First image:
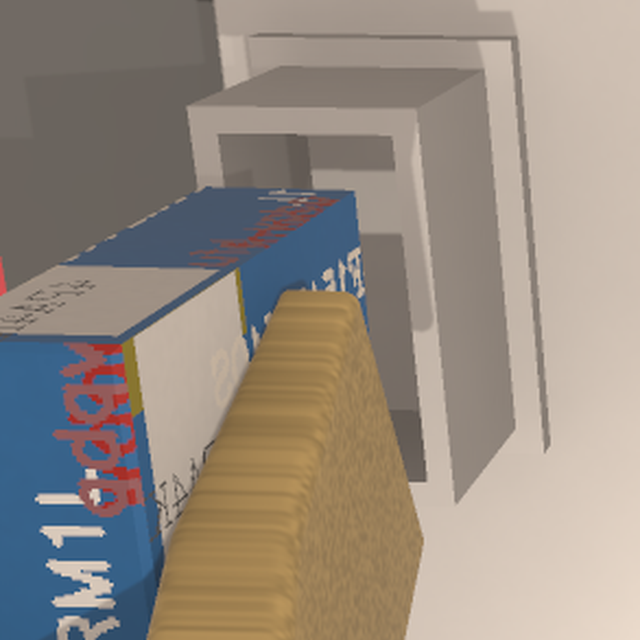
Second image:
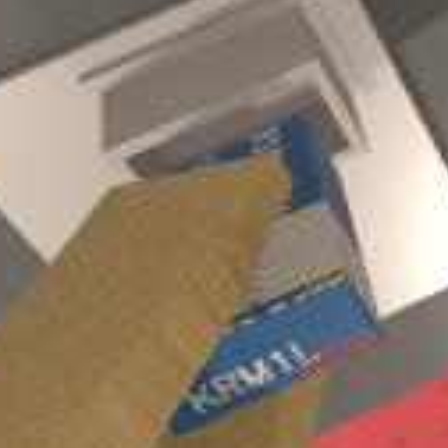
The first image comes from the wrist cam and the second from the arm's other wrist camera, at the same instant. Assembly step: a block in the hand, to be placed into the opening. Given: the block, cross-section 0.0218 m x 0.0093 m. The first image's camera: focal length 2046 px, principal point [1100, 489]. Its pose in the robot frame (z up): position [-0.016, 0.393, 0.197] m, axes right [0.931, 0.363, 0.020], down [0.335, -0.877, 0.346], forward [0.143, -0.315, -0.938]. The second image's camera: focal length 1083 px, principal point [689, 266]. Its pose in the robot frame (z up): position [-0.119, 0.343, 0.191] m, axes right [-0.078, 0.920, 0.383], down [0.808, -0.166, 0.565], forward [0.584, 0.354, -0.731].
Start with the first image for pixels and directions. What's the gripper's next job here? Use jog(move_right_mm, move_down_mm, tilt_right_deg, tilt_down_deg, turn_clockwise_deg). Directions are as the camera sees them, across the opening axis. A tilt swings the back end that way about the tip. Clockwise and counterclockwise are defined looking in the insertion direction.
jog(0.0, -1.3, 0, 0, -1)
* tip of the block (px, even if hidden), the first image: [300, 356]
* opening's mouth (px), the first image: [325, 313]
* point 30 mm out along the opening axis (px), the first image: [133, 466]
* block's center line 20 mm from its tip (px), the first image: [171, 463]
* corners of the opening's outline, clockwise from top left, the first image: [217, 133], [392, 135], [427, 482], [263, 481]
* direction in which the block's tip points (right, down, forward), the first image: [-0.01, -0.35, 0.94]
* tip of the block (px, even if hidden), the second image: [235, 180]
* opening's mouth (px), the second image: [242, 153]
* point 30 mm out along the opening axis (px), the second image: [265, 296]
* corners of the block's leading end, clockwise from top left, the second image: [129, 190], [301, 116], [334, 171], [170, 243]
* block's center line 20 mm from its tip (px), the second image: [248, 276]
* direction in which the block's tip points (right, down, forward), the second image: [-0.38, -0.56, 0.73]
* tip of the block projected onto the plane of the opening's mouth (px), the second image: [232, 158]
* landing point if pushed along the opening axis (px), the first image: [328, 333]
